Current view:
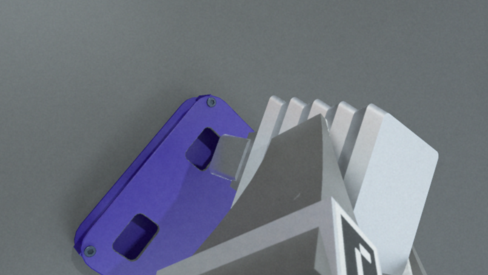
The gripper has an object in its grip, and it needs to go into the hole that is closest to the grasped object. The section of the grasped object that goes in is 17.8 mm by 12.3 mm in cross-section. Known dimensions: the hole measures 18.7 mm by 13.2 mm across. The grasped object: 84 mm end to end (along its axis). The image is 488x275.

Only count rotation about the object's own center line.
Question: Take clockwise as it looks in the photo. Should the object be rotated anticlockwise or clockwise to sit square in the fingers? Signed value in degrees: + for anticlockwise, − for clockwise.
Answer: -20

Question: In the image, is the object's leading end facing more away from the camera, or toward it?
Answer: away

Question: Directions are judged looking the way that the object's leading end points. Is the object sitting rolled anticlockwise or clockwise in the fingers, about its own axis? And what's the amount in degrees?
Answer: anticlockwise, 20 degrees
